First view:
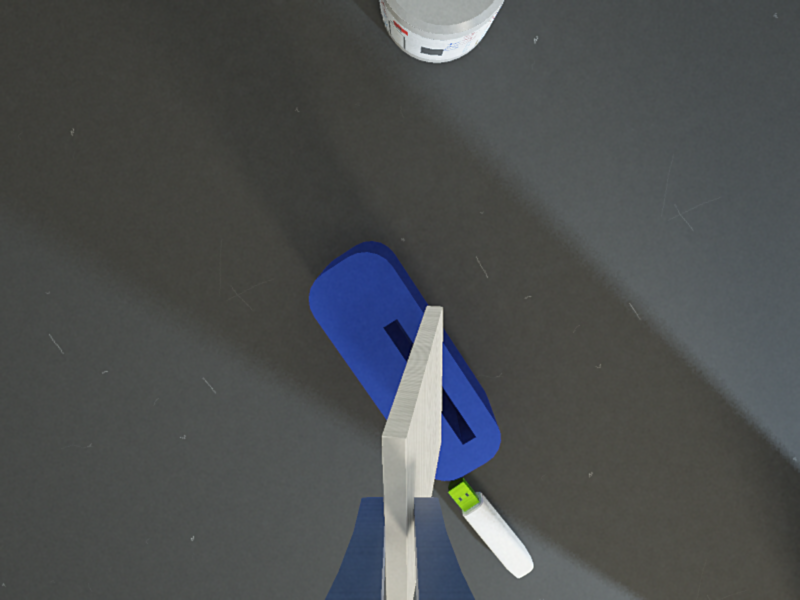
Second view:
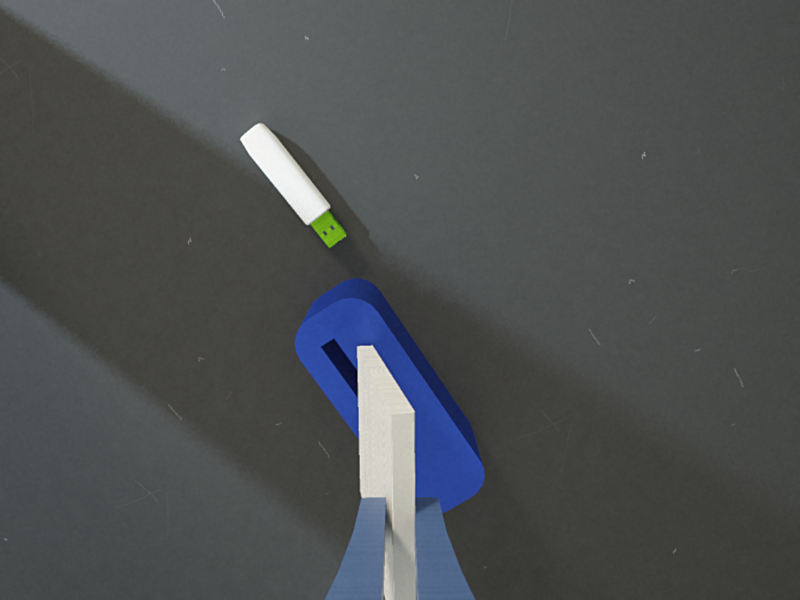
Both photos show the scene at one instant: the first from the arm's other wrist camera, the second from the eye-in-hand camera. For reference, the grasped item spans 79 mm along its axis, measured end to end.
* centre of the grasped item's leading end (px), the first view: x=434, y=376
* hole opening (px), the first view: x=430, y=383
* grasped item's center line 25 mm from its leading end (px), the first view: x=425, y=413
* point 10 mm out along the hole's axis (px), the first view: x=431, y=393
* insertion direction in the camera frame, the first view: [0.01, -0.22, 0.98]
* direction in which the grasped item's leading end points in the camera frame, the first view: [0.17, -0.35, 0.92]
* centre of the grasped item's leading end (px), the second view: x=366, y=419
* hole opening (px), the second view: x=369, y=400
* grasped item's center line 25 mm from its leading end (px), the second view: x=374, y=443
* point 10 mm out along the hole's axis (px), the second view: x=368, y=412
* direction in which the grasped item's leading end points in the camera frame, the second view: [-0.17, -0.11, 0.98]
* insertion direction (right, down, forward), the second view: [-0.01, -0.25, 0.97]
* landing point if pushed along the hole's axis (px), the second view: x=367, y=412
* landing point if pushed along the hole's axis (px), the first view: x=433, y=371

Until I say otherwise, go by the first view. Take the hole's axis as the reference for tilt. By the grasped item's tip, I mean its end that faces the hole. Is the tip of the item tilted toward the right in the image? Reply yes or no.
yes

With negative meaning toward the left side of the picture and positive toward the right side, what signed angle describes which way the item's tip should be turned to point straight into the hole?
-10°

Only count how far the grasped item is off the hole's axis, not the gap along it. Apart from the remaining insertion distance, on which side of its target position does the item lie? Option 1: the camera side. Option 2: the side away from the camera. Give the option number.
1

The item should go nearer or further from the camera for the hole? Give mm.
Further, 4 mm.

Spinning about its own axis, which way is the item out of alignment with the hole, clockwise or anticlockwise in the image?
It's out clockwise.

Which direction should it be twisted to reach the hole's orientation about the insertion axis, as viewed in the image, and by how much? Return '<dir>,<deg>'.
counterclockwise,33

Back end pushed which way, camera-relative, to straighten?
Toward the camera.

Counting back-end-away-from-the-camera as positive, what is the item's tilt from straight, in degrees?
7 degrees

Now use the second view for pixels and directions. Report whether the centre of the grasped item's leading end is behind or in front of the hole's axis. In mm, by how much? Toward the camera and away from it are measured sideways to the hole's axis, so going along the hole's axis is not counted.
behind, 5 mm

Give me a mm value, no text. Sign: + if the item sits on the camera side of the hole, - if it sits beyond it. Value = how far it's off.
-5
